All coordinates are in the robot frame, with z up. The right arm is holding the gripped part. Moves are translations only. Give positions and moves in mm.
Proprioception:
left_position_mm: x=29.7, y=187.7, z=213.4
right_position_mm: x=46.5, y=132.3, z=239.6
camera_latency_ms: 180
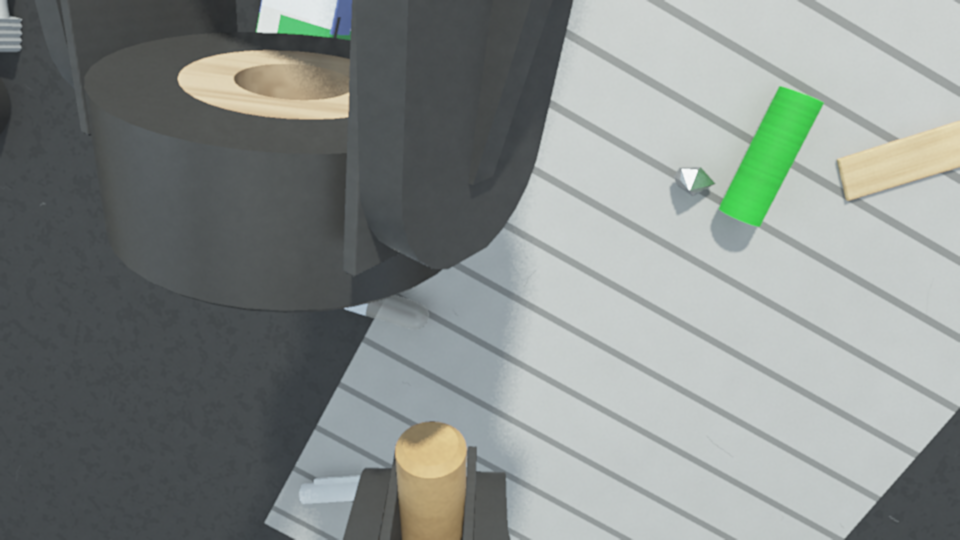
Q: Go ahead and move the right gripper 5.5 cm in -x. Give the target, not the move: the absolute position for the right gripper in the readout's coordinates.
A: x=-8.5, y=132.3, z=239.6
